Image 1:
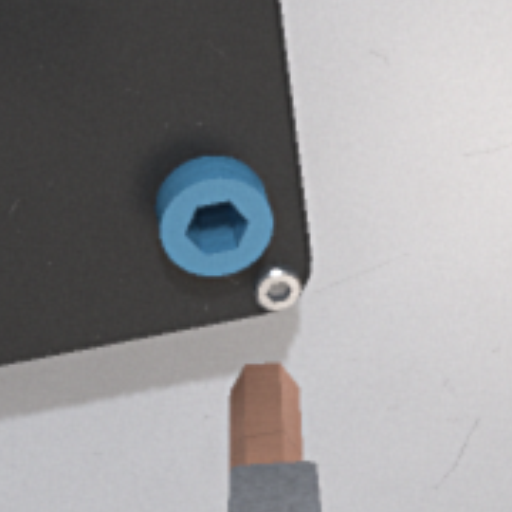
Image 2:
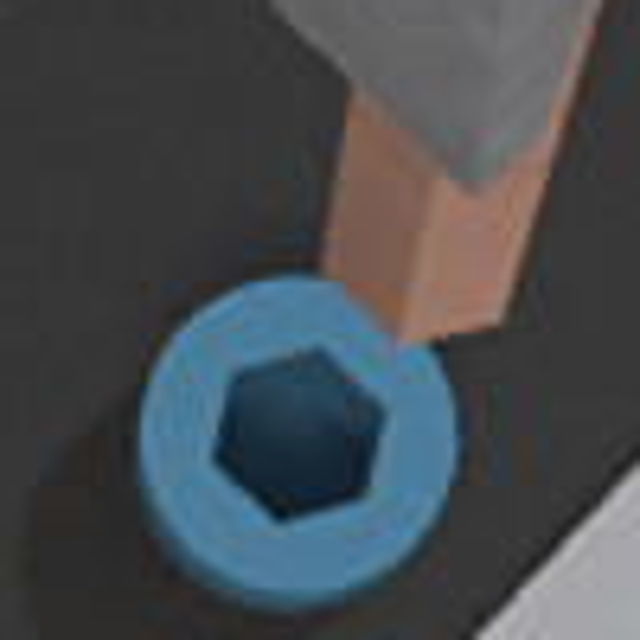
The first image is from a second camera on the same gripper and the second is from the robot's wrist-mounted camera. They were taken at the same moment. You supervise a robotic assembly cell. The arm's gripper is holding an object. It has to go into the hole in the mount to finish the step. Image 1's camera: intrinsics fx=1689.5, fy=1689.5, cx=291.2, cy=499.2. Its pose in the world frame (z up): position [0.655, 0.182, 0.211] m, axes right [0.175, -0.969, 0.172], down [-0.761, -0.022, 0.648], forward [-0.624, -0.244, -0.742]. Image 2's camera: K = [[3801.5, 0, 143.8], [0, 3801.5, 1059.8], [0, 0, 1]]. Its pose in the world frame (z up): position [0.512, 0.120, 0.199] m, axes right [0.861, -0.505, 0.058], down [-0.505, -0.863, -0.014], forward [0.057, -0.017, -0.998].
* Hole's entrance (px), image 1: (217, 228)
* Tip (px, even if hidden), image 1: (264, 386)
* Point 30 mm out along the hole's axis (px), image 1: (252, 363)
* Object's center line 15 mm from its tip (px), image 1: (266, 462)
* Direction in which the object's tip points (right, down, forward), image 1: [-0.03, -0.60, 0.80]
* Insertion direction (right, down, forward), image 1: [-0.17, -0.65, 0.74]
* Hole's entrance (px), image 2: (298, 435)
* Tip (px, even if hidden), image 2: (423, 253)
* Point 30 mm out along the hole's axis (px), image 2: (375, 297)
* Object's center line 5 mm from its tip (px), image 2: (436, 199)
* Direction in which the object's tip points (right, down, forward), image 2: [-0.02, 0.18, 0.98]
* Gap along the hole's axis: 36.1 mm
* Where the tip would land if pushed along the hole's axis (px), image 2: (322, 427)
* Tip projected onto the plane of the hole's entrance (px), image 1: (220, 221)
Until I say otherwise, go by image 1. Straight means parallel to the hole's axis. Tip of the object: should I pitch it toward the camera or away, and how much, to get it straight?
Toward, 6°
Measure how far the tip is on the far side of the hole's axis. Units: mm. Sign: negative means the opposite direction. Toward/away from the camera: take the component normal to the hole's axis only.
-0.9
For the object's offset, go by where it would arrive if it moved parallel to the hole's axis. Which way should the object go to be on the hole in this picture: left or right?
left
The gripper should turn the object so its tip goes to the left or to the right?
So the tip goes to the left.
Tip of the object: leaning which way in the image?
Right
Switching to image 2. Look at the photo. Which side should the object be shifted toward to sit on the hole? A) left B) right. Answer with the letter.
A
